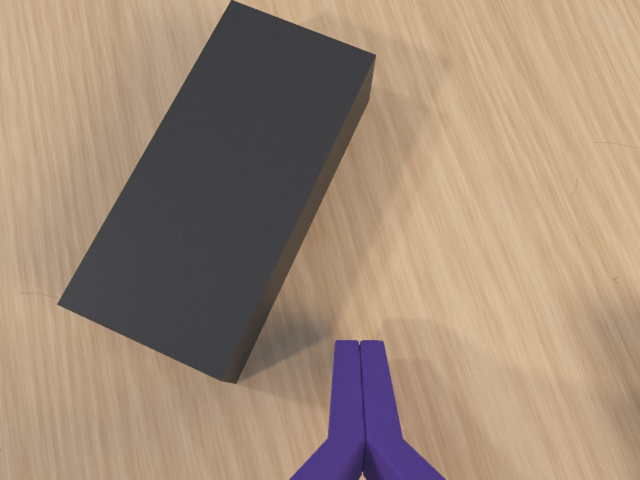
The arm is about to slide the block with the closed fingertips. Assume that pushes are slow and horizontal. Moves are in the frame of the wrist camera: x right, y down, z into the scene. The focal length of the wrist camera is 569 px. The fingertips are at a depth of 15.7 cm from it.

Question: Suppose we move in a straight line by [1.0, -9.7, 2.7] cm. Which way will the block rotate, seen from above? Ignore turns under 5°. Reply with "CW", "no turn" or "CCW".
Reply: no turn
